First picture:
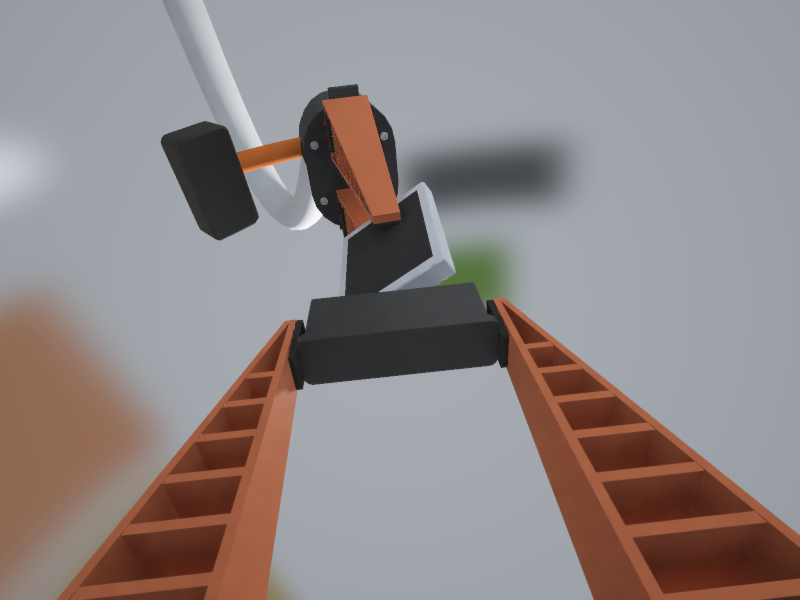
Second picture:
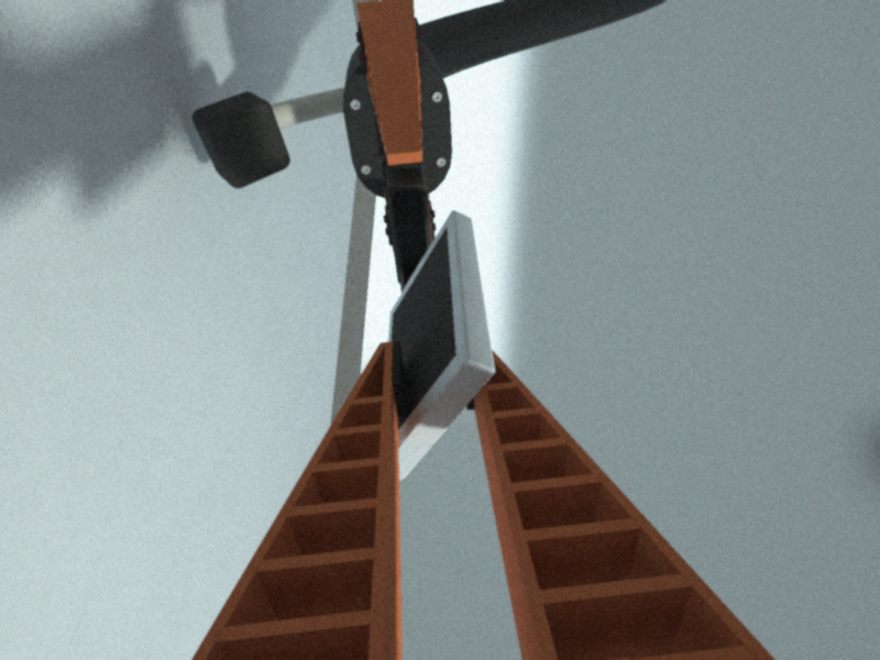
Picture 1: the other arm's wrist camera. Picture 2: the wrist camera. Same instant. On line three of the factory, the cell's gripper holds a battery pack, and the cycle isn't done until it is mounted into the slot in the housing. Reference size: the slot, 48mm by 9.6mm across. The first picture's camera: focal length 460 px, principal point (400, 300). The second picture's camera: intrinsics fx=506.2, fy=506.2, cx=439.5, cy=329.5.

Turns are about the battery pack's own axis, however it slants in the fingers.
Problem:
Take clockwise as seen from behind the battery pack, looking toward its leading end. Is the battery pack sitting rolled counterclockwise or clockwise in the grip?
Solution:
clockwise
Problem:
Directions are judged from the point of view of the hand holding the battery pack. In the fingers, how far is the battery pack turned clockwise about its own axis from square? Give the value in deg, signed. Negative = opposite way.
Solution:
32
